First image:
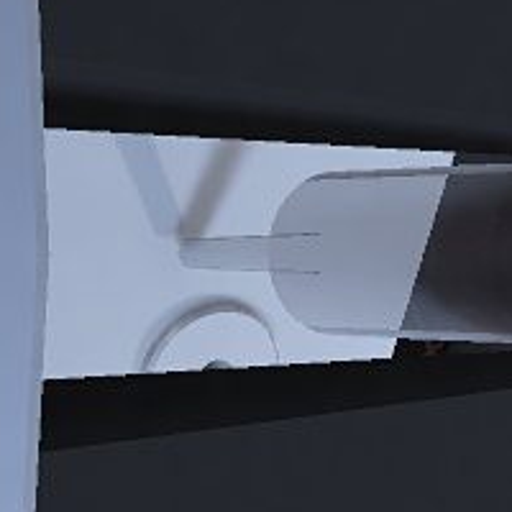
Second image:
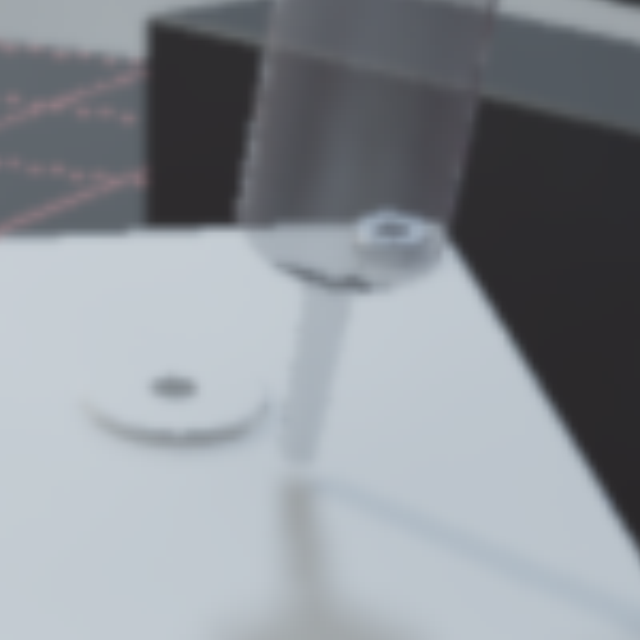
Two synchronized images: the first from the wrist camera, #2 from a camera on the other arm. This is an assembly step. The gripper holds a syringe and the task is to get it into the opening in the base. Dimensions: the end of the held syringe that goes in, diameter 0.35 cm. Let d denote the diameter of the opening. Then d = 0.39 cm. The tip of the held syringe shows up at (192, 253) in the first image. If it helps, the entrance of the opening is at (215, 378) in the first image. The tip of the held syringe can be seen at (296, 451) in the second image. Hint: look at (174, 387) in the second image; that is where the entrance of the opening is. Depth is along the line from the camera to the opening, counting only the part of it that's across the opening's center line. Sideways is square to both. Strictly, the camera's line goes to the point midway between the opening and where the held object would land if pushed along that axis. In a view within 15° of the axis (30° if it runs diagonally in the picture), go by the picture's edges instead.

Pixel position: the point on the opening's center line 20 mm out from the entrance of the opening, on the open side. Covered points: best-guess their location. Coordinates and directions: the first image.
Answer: (349, 440)

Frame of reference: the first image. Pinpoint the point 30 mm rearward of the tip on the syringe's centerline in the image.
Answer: (415, 253)

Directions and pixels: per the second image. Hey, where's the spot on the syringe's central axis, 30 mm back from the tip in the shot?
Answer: (363, 116)

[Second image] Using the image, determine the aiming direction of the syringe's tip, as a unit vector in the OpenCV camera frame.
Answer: [-0.07, 0.66, 0.75]

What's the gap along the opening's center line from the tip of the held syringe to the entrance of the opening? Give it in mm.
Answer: 0 mm

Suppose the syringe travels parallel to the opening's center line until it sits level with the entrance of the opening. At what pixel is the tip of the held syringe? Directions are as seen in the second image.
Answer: (296, 457)

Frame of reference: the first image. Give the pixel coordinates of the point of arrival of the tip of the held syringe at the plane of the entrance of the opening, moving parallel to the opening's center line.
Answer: (189, 252)

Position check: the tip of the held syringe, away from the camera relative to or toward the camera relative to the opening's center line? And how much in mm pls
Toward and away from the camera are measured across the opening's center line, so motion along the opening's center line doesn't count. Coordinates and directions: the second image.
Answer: toward, 10 mm

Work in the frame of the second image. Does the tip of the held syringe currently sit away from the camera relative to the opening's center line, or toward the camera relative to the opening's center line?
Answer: toward

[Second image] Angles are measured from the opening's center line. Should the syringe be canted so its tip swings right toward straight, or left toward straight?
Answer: Right

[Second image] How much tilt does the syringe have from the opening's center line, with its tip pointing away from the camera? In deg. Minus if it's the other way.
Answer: 12.4

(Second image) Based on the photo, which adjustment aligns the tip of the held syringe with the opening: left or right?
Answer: left

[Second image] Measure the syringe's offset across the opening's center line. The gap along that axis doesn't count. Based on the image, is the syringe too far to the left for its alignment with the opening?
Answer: No
